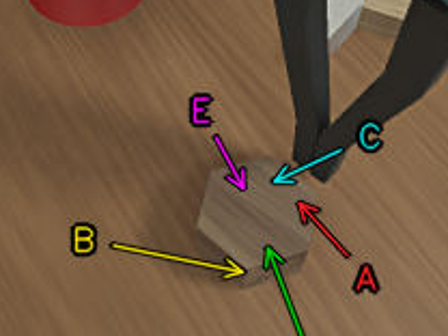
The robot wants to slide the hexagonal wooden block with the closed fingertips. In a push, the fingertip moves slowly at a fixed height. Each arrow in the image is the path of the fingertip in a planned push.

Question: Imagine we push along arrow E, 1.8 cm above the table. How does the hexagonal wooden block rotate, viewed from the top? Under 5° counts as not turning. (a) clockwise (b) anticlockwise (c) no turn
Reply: c
